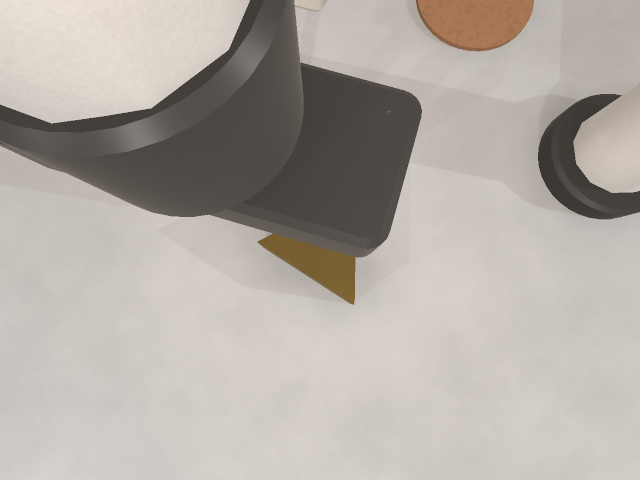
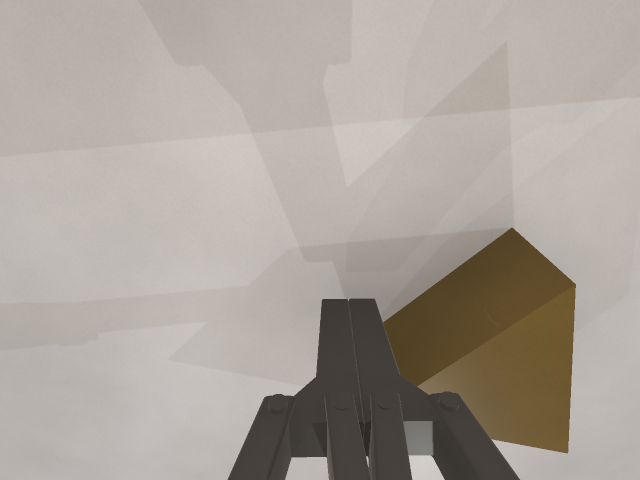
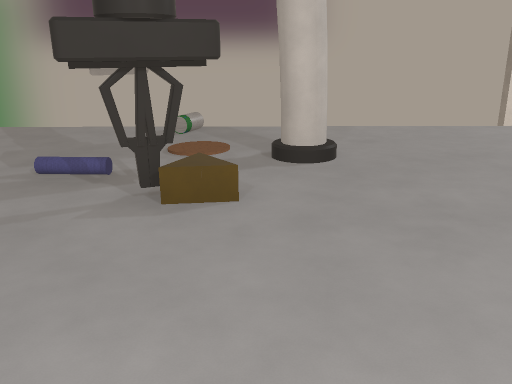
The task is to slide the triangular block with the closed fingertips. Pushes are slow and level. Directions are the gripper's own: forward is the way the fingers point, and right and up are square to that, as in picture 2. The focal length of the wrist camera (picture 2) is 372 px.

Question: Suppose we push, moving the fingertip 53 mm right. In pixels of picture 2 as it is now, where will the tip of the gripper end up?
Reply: [496, 312]

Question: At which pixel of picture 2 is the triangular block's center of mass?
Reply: [479, 352]

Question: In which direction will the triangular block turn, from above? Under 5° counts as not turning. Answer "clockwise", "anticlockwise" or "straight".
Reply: clockwise
